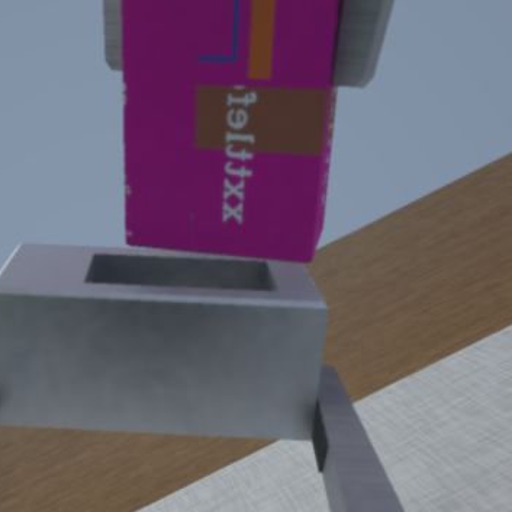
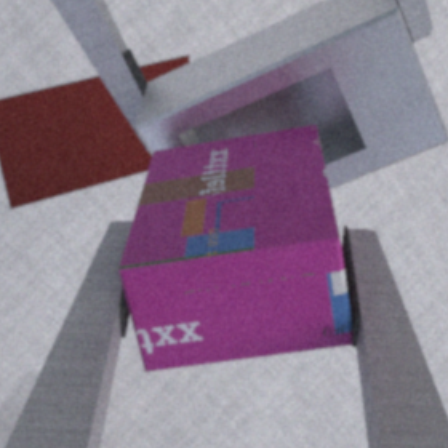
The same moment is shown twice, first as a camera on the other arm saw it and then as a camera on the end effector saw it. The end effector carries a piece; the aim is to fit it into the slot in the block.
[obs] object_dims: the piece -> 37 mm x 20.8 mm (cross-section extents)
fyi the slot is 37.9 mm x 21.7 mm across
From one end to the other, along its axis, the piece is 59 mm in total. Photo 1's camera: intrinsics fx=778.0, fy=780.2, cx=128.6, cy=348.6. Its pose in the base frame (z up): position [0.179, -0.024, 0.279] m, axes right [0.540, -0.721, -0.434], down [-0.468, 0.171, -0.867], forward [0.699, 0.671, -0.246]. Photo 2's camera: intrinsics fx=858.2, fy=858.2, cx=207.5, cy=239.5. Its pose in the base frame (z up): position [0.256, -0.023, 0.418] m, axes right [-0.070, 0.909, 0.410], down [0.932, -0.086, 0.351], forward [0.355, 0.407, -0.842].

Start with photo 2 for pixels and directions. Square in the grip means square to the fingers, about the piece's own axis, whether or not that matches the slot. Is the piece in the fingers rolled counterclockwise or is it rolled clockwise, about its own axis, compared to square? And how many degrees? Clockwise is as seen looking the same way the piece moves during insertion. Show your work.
Across its leading end, its midline runs from (166, 191) to (319, 167)
Square in the fingers, that would run from (164, 176) to (319, 181)
So it's rolled about 12° counterclockwise
Answer: counterclockwise, 12°
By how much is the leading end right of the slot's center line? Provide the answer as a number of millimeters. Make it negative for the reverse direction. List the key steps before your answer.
Leading end at (241, 179), slot at (272, 141)
Gap along the axis ≈ 6.5 mm
Pushed straight in, it lands at (242, 166)
Its miss has a component of 30.5 px left
Scale that way ≈ 4.27 px/mm
Offset = 30.5 / 4.27 = 7.1 mm
Answer: -7.1
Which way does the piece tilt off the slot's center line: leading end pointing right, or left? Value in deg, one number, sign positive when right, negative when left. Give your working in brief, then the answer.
Leading end at (241, 179)
50 mm back along its center line: (238, 284)
If it were straight, that would be at (238, 306)
The difference has a component of 1.1 px right
At about 5.58 px/mm, that's 1.1 / 5.58 = 0.2 mm
Its tail end leans asin(0.2 / 50) = 0° that way
Answer: 0
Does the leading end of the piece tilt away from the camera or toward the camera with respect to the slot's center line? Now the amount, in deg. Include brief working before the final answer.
If it were straight, the piece would be seen about 27° from end-on
It's seen about 22° from end-on
Its tail end leans 27 - 22 = 5° toward the camera, so its leading end points away from the camera
Answer: away, 5°
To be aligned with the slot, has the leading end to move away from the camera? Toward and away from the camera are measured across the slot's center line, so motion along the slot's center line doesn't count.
no
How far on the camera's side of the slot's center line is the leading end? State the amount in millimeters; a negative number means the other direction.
-6.4
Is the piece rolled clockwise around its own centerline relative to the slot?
yes
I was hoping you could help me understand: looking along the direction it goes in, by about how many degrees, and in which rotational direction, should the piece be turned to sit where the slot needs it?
16° counterclockwise
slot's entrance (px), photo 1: (180, 271)
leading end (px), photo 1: (226, 238)
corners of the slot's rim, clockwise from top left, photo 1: (93, 253), (266, 261), (279, 291), (83, 282)
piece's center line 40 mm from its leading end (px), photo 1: (235, 30)
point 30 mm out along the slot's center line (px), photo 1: (189, 120)
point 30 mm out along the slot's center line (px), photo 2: (275, 204)
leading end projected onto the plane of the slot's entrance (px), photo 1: (223, 269)
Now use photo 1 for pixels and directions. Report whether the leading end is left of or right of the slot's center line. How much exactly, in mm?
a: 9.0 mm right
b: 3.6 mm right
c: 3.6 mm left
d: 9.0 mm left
a
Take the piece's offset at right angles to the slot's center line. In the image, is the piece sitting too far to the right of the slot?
Yes
